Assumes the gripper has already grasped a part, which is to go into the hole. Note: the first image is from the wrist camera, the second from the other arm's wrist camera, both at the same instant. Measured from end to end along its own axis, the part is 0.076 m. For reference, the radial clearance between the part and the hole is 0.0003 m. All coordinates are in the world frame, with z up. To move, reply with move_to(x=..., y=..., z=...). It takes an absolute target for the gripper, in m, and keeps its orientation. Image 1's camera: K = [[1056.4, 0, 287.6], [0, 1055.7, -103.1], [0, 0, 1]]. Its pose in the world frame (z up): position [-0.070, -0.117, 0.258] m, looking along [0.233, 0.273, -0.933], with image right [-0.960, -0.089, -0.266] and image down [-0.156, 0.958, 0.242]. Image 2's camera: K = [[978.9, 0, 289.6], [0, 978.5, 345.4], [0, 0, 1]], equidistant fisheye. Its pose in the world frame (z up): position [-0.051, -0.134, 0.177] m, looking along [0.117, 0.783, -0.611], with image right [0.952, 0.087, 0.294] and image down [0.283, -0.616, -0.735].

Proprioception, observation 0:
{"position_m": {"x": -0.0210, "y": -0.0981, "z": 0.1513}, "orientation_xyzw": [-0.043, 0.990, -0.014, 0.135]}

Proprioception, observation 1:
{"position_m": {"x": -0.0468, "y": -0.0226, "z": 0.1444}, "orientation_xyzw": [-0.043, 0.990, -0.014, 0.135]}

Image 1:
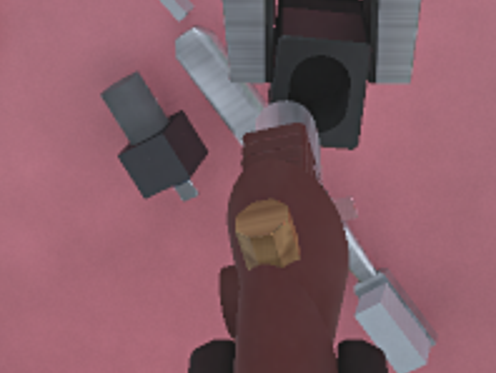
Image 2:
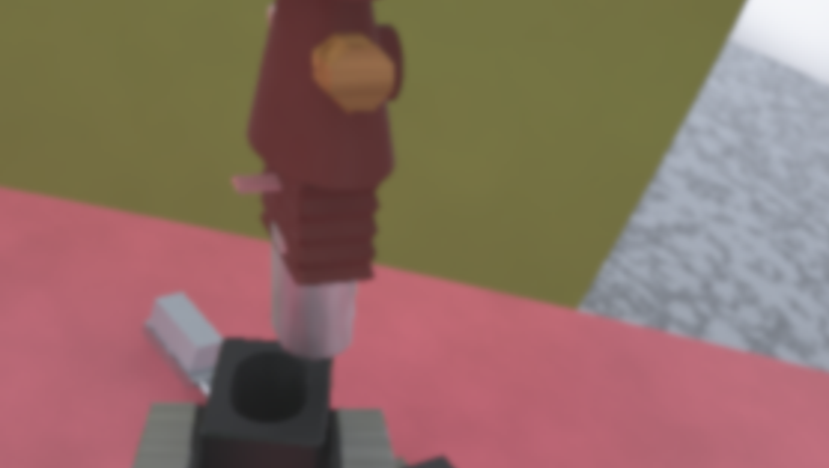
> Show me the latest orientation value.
[-0.043, 0.990, -0.014, 0.135]
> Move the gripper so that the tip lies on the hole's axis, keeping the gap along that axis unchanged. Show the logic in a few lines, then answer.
Now at {"x": -0.0468, "y": -0.0226, "z": 0.1444}
Move by {"x": -0.0049, "y": -0.0052, "z": -0.0015}
x: -0.0468 - 0.0049 = -0.0517
y: -0.0226 - 0.0052 = -0.0278
z: 0.1444 - 0.0015 = 0.1429
Final answer: move_to(x=-0.0517, y=-0.0278, z=0.1429)
